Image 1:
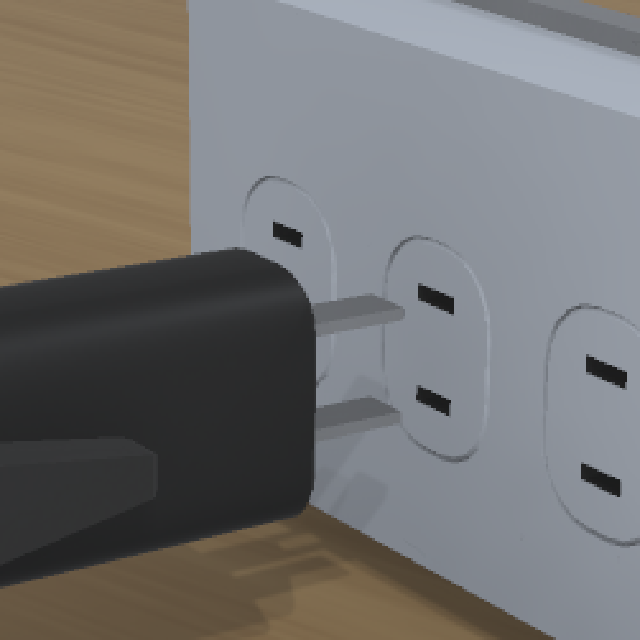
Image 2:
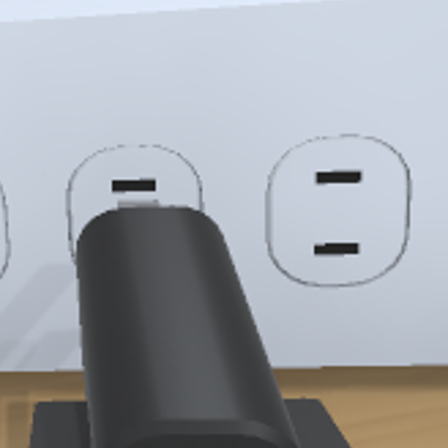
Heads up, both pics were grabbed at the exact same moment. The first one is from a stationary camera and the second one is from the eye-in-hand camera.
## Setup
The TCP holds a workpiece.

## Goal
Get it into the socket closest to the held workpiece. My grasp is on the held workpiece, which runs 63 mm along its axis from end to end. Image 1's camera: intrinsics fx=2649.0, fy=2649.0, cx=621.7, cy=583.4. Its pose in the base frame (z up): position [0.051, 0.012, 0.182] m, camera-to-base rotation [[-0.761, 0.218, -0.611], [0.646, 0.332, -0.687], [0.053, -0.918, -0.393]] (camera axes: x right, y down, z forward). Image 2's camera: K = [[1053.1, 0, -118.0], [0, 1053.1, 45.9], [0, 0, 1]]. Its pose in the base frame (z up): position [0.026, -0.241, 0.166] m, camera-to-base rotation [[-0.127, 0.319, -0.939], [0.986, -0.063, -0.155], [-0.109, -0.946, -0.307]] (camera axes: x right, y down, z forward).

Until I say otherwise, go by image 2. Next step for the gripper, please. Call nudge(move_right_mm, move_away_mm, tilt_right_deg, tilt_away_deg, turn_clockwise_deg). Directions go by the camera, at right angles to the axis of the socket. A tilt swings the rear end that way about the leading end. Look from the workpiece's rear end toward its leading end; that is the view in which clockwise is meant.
nudge(0.0, 0.2, 0, 0, 0)
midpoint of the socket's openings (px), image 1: (434, 350)
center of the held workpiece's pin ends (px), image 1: (388, 358)
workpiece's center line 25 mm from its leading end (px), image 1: (206, 395)
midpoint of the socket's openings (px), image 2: (134, 221)
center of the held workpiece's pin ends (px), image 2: (139, 240)
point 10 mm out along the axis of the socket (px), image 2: (141, 251)
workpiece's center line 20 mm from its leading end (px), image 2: (153, 311)
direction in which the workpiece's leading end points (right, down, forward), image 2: [0.13, -0.32, 0.94]
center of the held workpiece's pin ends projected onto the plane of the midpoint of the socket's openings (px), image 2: (134, 220)
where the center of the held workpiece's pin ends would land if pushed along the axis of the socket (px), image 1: (434, 348)
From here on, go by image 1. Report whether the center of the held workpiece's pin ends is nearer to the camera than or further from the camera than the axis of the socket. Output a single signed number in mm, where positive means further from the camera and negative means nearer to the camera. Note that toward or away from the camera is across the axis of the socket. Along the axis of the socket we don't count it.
-0.1
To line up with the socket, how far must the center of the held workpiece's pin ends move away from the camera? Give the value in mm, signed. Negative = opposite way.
+0.1
